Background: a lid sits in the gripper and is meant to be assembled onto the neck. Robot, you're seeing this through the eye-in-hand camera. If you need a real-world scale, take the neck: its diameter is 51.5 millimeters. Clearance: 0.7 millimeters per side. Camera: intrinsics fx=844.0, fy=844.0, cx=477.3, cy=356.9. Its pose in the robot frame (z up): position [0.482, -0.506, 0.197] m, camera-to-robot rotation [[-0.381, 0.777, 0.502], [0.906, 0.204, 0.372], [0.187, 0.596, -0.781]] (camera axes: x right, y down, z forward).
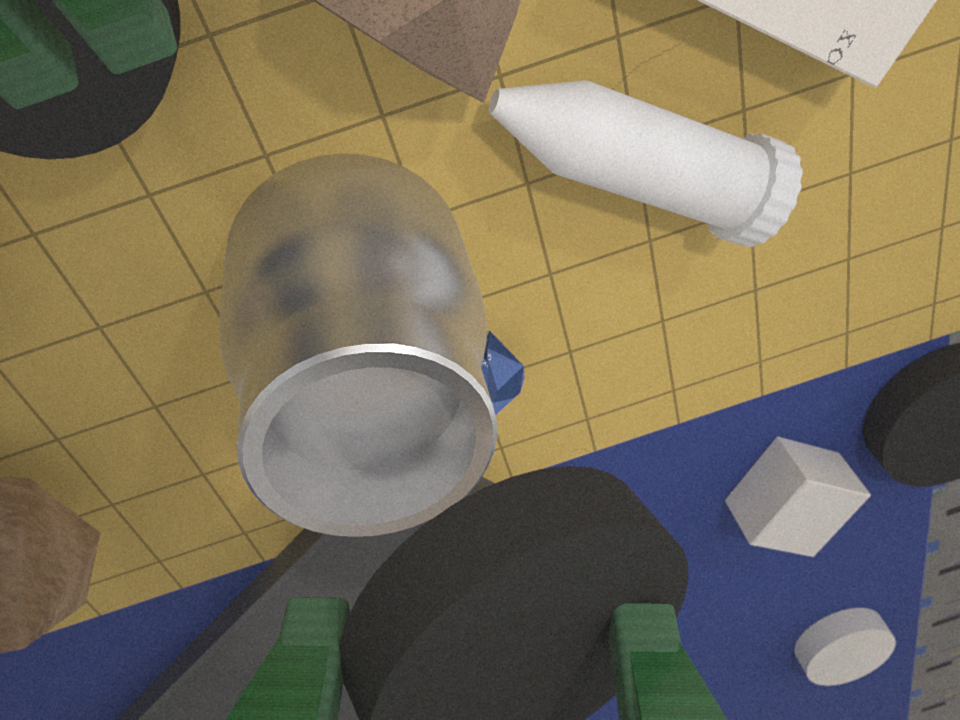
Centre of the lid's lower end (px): [499, 597]
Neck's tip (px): [371, 451]
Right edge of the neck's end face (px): [492, 427]
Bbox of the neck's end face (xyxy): [243, 352, 493, 536]
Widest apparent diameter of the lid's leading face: 346 px
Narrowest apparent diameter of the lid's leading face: 182 px
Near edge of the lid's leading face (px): [488, 484]
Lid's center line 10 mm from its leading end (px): [529, 644]
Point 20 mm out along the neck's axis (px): [381, 527]
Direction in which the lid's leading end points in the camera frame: [-0.46, -0.55, 0.70]
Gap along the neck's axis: 38.2 mm
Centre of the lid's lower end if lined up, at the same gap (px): [392, 611]
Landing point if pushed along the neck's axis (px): [460, 442]
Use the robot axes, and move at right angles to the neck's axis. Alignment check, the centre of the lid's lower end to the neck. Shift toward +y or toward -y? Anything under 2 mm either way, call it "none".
-y
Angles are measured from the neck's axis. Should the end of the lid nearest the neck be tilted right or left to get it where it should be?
right
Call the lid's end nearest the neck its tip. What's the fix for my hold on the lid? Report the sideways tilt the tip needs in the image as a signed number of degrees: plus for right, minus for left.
16°
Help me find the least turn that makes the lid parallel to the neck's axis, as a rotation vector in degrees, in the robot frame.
[15, 6, 0]
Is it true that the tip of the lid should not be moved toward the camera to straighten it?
Yes
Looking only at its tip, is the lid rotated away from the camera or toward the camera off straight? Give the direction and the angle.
Toward the camera, 2°
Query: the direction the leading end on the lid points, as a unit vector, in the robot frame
[0.10, -0.26, -0.96]
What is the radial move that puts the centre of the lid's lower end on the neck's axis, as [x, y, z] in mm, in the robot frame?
[6.3, -16.8, 0.0]
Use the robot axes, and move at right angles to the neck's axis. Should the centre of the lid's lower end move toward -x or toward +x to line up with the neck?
+x
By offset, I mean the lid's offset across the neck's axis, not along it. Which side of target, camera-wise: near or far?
Far.
